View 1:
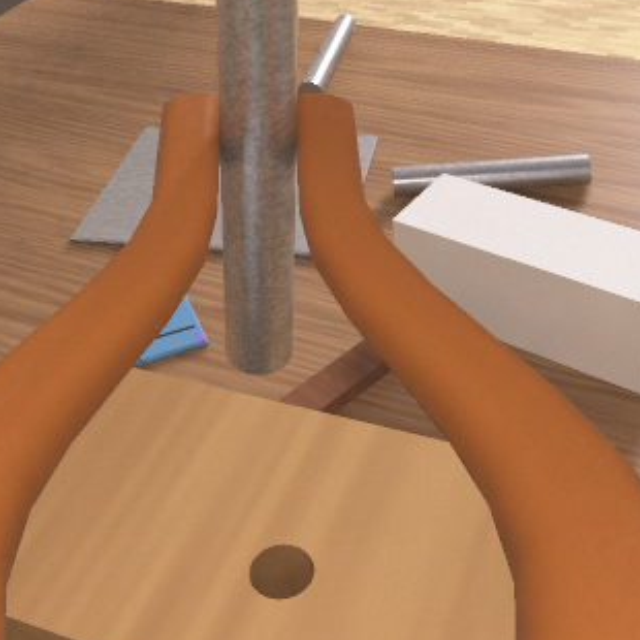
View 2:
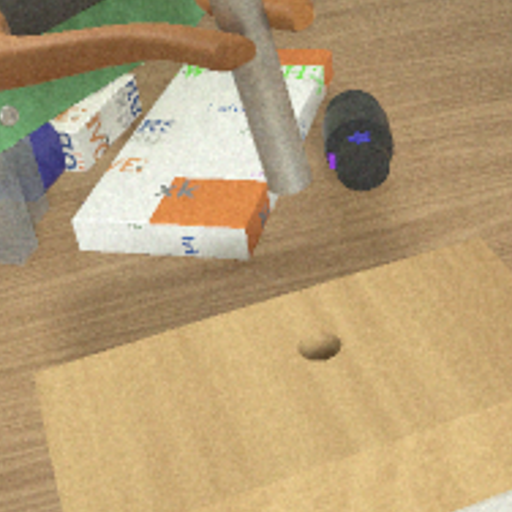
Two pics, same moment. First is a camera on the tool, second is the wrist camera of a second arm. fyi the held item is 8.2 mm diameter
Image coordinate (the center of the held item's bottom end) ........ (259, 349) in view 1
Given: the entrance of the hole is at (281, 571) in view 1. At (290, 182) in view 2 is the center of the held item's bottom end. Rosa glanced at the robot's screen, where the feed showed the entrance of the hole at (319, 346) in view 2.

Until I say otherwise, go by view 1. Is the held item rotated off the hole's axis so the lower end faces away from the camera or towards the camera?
Away
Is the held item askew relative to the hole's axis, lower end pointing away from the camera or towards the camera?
Away
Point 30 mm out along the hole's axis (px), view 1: (260, 399)
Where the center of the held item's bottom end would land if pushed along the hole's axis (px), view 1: (288, 583)
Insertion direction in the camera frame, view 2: [0.06, 0.71, 0.70]
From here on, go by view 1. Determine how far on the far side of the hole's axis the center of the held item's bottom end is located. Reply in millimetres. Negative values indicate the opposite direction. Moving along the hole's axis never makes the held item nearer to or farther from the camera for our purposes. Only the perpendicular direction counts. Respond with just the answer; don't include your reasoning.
-2
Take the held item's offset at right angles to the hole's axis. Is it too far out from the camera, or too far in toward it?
Too far in toward the camera, 2 mm.
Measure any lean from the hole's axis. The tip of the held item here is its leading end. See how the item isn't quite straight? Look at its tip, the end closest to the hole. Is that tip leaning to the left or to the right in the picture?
Left
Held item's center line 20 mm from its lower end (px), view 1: (258, 221)
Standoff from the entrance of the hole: 40 mm
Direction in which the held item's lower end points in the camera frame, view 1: [0.00, 0.86, 0.51]
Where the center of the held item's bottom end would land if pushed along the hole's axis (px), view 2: (309, 343)
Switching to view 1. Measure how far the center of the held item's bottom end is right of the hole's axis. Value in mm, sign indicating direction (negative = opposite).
1
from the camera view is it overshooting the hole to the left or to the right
to the right
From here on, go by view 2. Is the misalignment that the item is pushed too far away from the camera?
Yes
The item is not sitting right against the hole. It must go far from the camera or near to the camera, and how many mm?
Near to the camera, by 1 mm.
